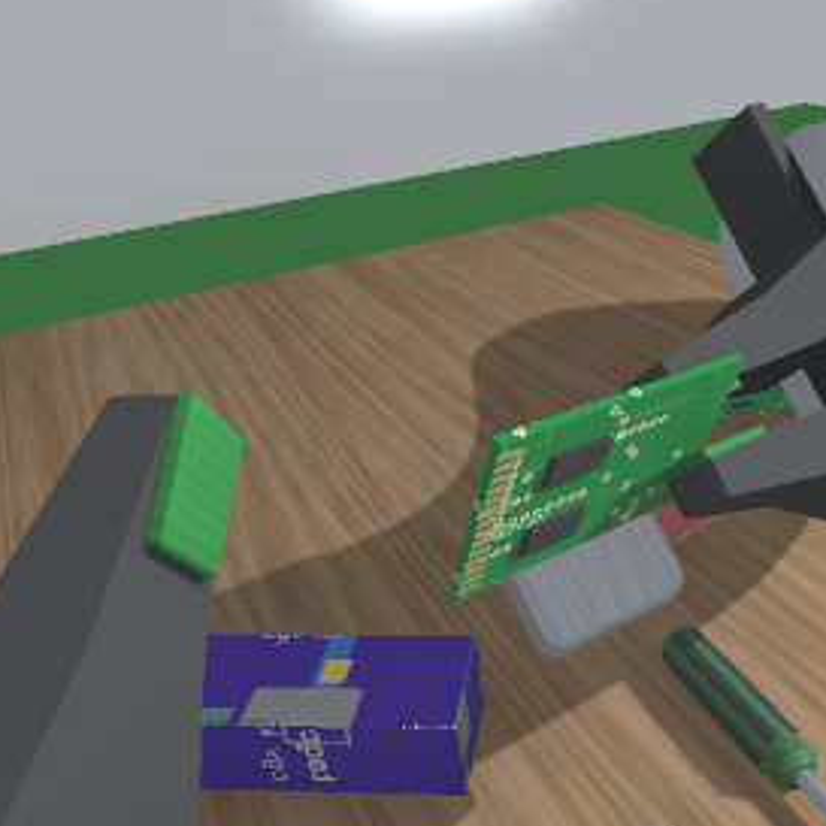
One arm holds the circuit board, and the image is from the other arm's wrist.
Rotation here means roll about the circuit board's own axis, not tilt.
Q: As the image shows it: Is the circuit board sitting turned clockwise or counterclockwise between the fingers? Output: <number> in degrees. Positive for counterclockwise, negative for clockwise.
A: 26
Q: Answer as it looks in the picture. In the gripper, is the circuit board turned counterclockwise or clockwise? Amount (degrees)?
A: Counterclockwise, 26°
